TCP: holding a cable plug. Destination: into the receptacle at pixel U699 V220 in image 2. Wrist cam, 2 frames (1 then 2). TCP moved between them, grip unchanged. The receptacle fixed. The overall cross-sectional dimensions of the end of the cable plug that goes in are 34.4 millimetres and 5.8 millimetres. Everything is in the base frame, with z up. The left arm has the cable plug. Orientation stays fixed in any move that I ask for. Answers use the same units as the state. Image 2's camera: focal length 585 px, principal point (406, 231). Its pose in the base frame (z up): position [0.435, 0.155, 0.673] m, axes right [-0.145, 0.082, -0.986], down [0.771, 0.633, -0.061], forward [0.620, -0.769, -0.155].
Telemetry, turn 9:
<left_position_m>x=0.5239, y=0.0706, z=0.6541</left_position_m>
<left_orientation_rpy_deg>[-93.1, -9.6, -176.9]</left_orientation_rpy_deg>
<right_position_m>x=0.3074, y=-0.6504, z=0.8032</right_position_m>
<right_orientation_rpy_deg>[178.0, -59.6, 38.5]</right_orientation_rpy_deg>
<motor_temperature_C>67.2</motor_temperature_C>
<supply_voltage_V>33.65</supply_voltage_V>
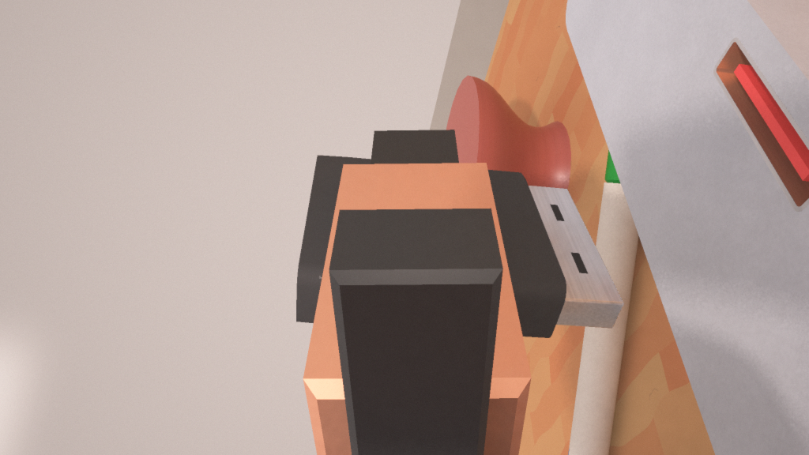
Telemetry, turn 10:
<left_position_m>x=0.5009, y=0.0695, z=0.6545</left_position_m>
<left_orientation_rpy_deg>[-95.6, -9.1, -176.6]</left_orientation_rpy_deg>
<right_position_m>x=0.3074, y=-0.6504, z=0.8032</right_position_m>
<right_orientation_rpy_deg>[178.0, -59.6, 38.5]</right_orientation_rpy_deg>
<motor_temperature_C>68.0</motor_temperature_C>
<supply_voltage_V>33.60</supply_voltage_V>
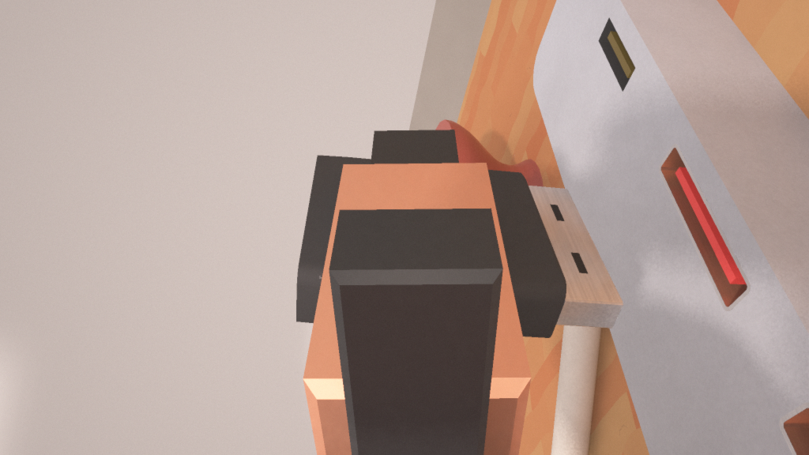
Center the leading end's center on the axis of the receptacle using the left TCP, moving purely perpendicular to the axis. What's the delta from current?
x=-0.0059, y=-0.0037, z=0.0000
